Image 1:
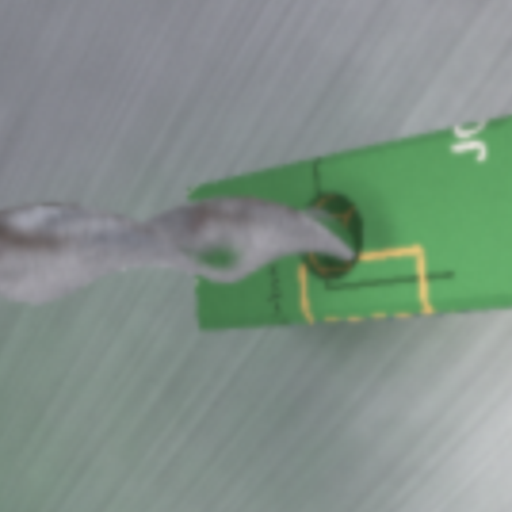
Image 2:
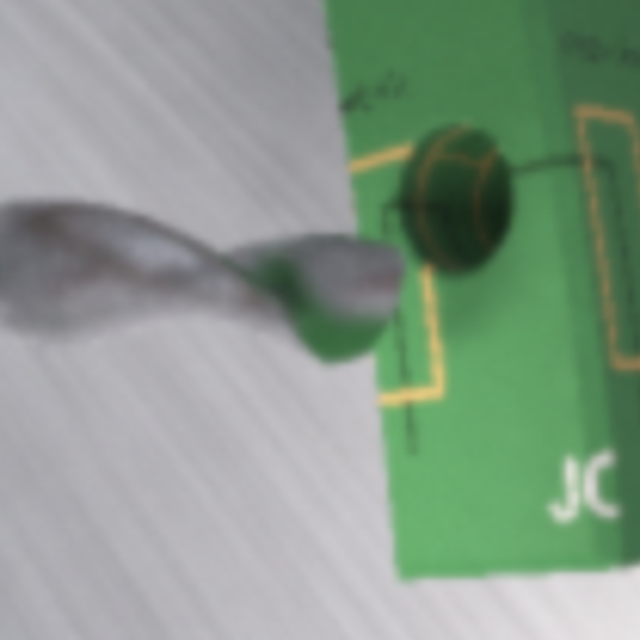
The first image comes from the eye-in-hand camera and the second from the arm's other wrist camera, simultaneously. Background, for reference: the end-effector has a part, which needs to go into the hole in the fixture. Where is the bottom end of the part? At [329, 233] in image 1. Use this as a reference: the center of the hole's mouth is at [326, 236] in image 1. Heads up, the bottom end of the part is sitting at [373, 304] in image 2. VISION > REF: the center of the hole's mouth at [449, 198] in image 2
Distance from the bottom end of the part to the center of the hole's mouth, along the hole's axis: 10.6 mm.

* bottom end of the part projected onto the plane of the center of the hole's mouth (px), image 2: [454, 303]
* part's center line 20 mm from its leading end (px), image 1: [215, 240]
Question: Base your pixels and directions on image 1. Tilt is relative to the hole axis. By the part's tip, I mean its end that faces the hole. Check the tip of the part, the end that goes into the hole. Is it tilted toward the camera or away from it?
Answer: Toward the camera
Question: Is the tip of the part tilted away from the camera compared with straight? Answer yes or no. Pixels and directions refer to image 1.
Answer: no
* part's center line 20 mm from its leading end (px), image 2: [178, 285]
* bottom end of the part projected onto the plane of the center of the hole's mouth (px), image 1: [375, 236]
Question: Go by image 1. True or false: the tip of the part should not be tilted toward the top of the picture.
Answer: True
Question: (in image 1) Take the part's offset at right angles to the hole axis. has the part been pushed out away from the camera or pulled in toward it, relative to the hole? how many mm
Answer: pulled in toward the camera, 9 mm
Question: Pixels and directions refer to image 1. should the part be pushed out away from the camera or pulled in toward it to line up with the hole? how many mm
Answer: pushed out away from the camera, 9 mm
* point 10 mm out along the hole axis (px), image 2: [374, 193]
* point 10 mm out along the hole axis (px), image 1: [281, 233]
